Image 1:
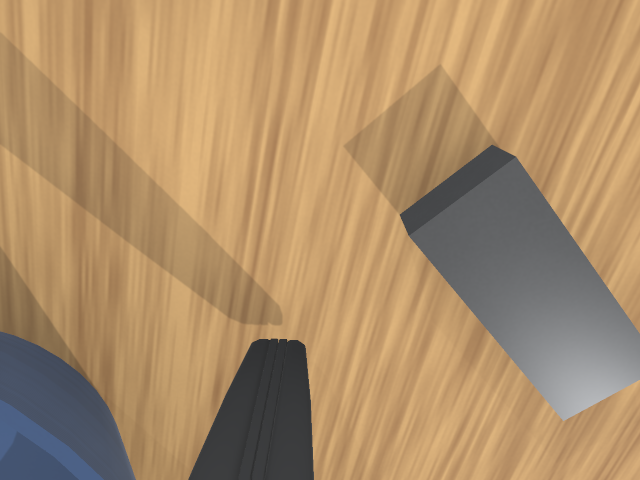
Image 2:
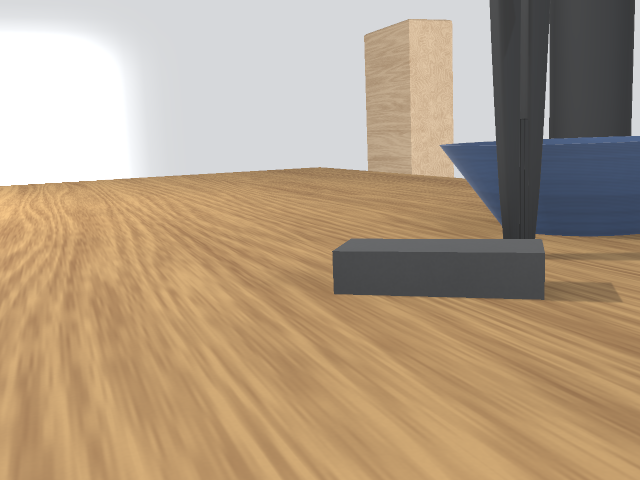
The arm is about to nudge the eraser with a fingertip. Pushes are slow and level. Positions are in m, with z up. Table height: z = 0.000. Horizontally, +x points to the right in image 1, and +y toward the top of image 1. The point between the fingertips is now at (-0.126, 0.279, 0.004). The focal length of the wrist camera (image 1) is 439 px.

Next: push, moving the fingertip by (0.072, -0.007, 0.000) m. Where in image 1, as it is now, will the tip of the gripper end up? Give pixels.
(603, 377)

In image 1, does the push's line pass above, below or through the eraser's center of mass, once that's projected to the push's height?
Below it

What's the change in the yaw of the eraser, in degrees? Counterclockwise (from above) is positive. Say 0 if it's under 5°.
21
